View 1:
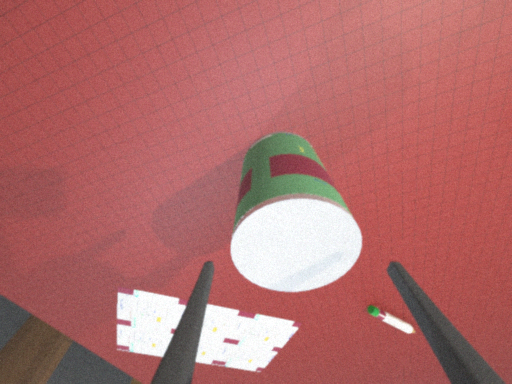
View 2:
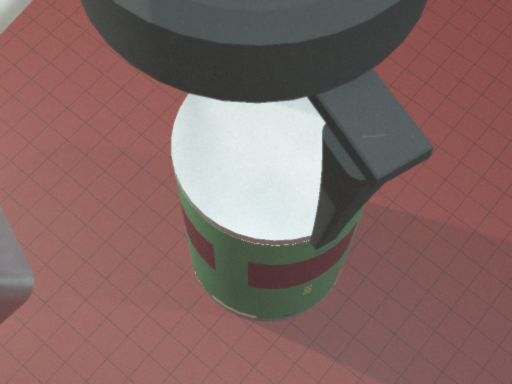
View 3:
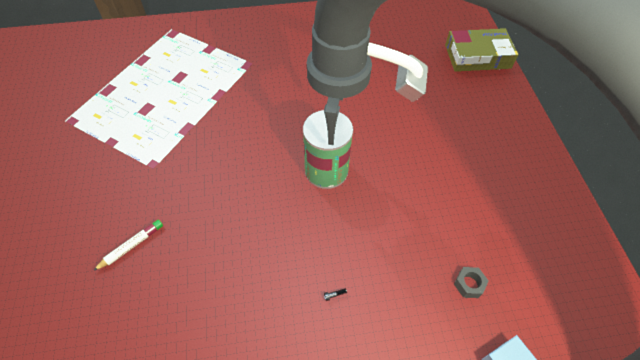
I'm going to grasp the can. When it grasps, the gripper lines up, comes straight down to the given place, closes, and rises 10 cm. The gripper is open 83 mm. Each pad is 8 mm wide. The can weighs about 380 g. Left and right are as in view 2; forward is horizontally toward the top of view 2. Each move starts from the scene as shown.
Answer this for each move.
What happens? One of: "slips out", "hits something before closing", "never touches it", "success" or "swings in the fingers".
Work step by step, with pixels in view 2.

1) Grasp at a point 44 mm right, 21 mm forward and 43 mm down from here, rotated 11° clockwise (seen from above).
Open fingertips: (324, 52) and (407, 231)
Their height above the table: 86 mm
Way in: clear.
The fingers overlap it by 24 mm from their tips.
They meet a corner or a slope.
That's too steep for friction to hold.
Answer: slips out

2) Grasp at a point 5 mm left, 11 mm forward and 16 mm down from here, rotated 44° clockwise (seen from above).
Open fingertips: (207, 233) and (264, 30)
Their height above the table: 113 mm
Way in: clear.
Between the pads: nothing. They close 3 mm short of it.
Answer: never touches it

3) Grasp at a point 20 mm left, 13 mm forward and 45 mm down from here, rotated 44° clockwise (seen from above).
Open fingertips: (168, 257) and (224, 69)
Their height above the table: 83 mm
Way in: clear.
The fingers overlap it by 27 mm from their tips.
They meet a corner or a slope.
That's too steep for friction to hold.
Answer: slips out

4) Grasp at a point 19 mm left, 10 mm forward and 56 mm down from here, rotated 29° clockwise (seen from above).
Open fingertips: (202, 86) and (202, 276)
Their height above the table: 73 mm
Way in: clear.
The fingers overlap it by 37 mm from their tips.
They meet a corner or a slope.
That's too steep for friction to hold.
Answer: slips out

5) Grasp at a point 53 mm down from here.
Open fingertips: (197, 116) and (307, 284)
Their height above the table: 76 mm
Way in: clear.
The fingers overlap it by 34 mm from their tips.
Width at the pads: 71 mm
Once gripped, the pads press on it about 10° from head-on.
Weight: about 380 g
Center of mass: (270, 202), 11 mm horizontally from the middle of where it's gripped
The pads can hold that.
Answer: success

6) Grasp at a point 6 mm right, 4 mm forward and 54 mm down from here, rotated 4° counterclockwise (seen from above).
Open fingertips: (206, 113) and (328, 271)
Their height above the table: 74 mm
Way in: clear.
The fingers overlap it by 36 mm from their tips.
Width at the pads: 73 mm
Once gripped, the pads press on it head-on.
Weight: about 380 g
Center of mass: (270, 202), 4 mm horizontally from the middle of where it's gripped
The pads can hold that.
Answer: success

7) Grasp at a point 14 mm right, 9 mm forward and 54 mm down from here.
Open fingertips: (232, 98) and (343, 262)
Their height above the table: 75 mm
Way in: clear.
The fingers overlap it by 35 mm from their tips.
Width at the pads: 73 mm
Once gripped, the pads press on it about 5° from head-on.
Weight: about 380 g
Center of mass: (270, 202), 6 mm horizontally from the middle of where it's gripped
The pads can hold that.
Answer: success

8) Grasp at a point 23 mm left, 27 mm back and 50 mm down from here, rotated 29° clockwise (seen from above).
Open fingertips: (189, 159) and (188, 371)
Their height above the table: 78 mm
Way in: a finger hits the can at (192, 120).
Answer: hits something before closing
